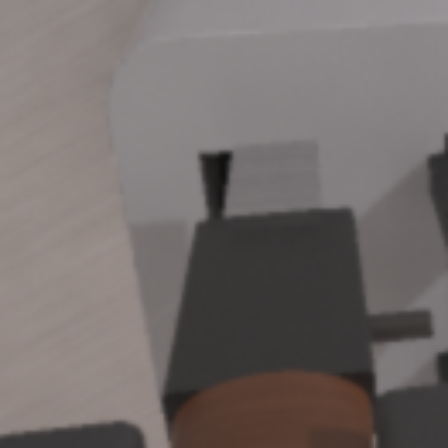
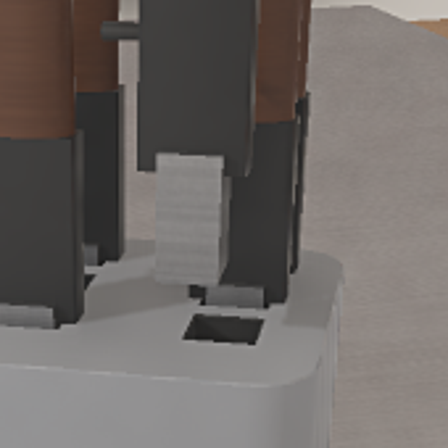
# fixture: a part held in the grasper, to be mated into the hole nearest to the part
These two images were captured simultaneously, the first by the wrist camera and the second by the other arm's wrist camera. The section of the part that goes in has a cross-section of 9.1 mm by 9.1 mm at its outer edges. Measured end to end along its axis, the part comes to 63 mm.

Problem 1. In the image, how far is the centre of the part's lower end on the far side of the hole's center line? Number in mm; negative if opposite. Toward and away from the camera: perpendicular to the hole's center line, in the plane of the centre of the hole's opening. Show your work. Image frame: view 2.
View 2: tip at (191, 274), hole at (224, 328)
View 1: tip at (279, 177), hole at (249, 190)
Let g be the gap along the axis, d the offset away from view 2's camera, and s the offset to the right in view 2
s ≈ -5.2 mm
In view 2 it looks 7.7 mm out along the axis: 0.93 g + 0.36 d = 7.7
In view 1 it looks -1.7 mm out along the axis: 0.42 g + 0.86 d + 0.3 s = -1.7
Solving: g = 10.3 mm, d = -5.2 mm
So: -5.2
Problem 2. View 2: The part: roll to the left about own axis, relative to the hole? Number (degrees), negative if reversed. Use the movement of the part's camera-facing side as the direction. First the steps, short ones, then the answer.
Across its tip, its midline runs from (162, 272) to (220, 276)
Matched to the hole, that would run from (162, 272) to (220, 276)
So it's rolled about 0°
So: 0
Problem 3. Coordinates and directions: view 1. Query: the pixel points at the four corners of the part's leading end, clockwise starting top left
(236, 145), (314, 139), (320, 208), (245, 215)
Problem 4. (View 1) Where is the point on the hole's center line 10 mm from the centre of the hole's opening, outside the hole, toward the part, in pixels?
(246, 226)
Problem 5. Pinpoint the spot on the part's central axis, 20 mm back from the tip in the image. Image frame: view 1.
(277, 262)
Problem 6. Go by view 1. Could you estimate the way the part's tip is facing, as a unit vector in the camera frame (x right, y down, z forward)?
[-0.17, -0.40, 0.90]
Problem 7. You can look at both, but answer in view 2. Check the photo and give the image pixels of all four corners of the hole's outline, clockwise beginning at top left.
(196, 314), (262, 319), (253, 344), (184, 338)
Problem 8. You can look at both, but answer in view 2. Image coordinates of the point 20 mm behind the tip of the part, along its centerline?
(195, 134)
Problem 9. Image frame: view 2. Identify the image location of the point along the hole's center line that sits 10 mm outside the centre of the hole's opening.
(226, 265)
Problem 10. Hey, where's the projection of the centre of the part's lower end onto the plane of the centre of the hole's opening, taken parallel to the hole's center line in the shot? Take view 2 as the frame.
(189, 340)
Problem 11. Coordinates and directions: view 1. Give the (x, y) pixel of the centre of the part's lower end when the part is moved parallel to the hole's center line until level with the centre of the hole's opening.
(280, 144)
